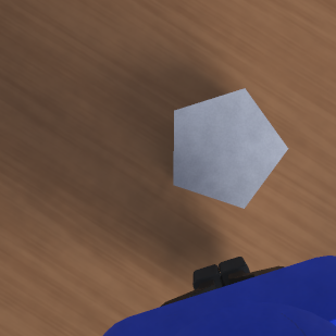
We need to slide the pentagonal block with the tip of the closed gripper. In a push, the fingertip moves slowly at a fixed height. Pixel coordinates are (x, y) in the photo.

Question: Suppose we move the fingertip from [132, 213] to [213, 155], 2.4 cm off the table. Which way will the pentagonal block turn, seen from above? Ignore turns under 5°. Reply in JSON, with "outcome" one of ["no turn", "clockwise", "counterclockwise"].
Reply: {"outcome": "no turn"}

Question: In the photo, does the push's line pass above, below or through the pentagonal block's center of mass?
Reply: Through it

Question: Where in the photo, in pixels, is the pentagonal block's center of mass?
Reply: [222, 150]
